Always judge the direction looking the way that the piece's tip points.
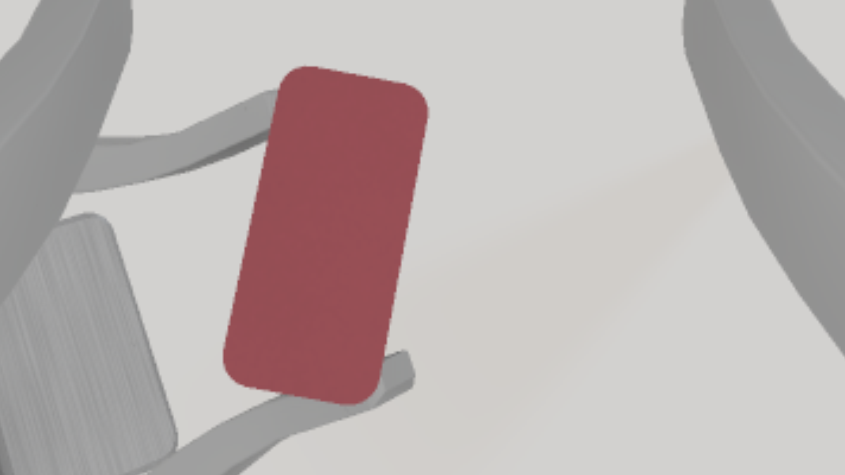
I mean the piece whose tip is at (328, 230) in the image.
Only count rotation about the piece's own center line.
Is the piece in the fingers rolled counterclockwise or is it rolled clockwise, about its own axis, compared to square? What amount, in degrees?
31° counterclockwise
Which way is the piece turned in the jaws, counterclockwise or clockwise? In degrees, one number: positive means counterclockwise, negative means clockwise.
31
